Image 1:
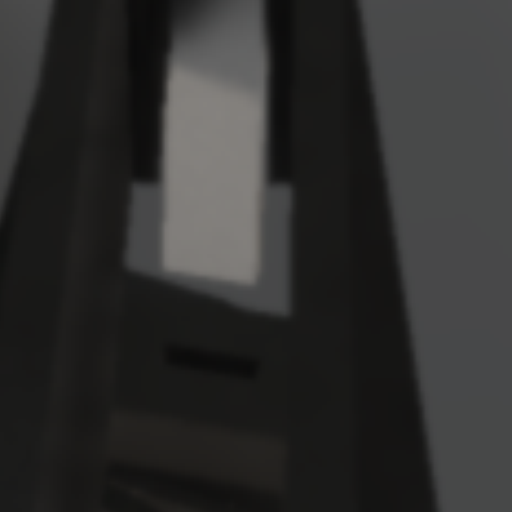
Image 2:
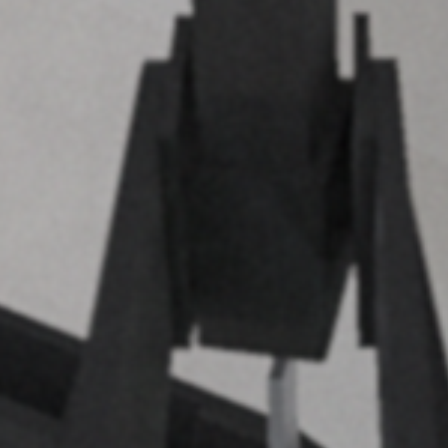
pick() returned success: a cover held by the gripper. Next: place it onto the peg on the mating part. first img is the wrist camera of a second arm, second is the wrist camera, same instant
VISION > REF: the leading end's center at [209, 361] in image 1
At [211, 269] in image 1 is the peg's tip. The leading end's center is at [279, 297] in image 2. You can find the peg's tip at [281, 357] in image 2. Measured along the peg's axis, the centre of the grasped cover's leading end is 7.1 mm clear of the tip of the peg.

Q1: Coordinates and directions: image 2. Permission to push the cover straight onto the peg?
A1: Yes. It's lined up and straight, so push it straight on.

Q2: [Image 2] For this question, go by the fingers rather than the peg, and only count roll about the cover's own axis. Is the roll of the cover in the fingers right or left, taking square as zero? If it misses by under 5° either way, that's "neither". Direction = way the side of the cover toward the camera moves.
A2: Left
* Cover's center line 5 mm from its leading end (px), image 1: [208, 424]
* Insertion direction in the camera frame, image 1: [0.03, -0.91, -0.41]
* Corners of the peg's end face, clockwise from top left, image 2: [280, 335], [295, 337], [282, 380], [266, 378]
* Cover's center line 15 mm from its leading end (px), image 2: [274, 160]
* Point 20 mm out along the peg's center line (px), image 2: [275, 180]
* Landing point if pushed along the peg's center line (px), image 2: [281, 357]
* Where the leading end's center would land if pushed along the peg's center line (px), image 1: [211, 269]
